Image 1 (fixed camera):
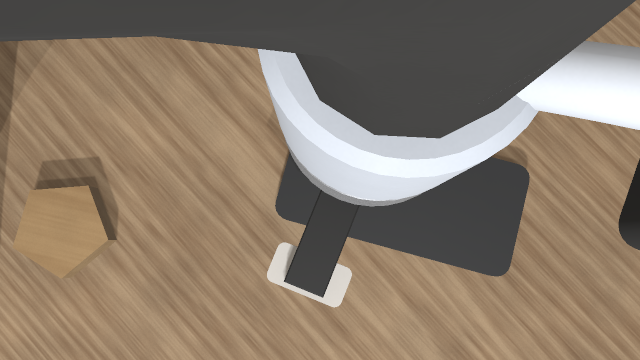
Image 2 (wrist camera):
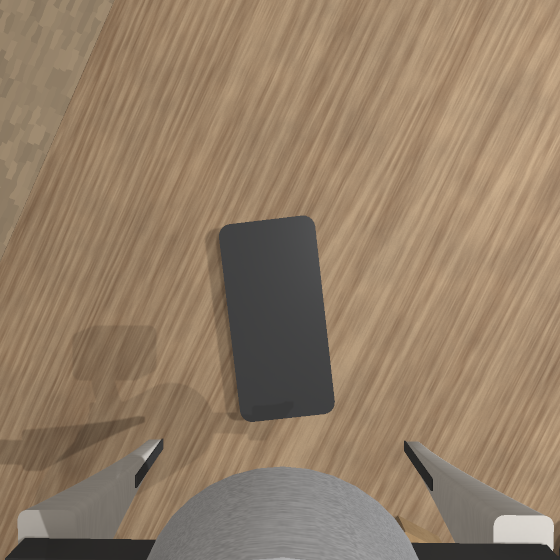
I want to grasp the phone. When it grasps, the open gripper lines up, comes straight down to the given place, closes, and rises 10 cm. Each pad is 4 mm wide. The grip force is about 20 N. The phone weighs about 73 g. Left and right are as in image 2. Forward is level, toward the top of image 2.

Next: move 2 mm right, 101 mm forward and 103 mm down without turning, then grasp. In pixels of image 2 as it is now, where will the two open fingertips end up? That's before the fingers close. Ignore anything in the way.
(220, 228) and (352, 228)

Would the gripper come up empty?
Yes

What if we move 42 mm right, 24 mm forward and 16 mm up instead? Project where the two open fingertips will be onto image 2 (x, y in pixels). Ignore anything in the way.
(265, 403) and (547, 405)

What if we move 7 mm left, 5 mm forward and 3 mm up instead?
(141, 436) and (388, 438)
